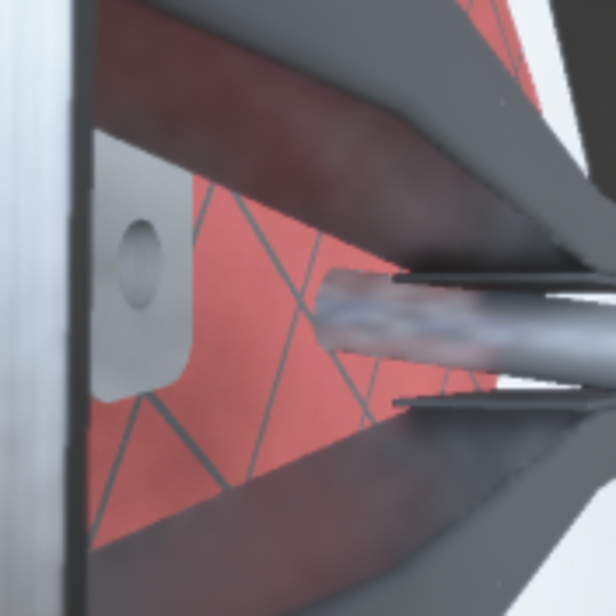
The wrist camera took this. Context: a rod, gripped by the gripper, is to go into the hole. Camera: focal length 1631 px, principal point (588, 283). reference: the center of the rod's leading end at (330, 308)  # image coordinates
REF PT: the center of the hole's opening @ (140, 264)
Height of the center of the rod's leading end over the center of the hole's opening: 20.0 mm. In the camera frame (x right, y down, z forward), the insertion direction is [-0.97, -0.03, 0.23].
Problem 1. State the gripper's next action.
Tilt the rod's rear end 5.3° toward the top of the picture, pivoting on its tip. Move the rod 3.7 mm toward the top of the picture and 1.7 mm nearer to the camera. Then slide it straight in.
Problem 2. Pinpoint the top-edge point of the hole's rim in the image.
(142, 219)
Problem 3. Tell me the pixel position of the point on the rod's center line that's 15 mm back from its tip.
(473, 328)
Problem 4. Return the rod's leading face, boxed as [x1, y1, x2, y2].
[312, 266, 346, 349]
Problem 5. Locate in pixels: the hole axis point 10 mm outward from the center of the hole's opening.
(231, 267)
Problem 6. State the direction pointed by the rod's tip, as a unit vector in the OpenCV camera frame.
[-0.96, -0.13, 0.24]
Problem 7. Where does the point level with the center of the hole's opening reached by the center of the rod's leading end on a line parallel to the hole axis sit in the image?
(147, 300)
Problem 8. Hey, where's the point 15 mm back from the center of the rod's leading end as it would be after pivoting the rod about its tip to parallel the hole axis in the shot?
(474, 314)
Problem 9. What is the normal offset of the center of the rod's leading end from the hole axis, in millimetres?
4.0 mm
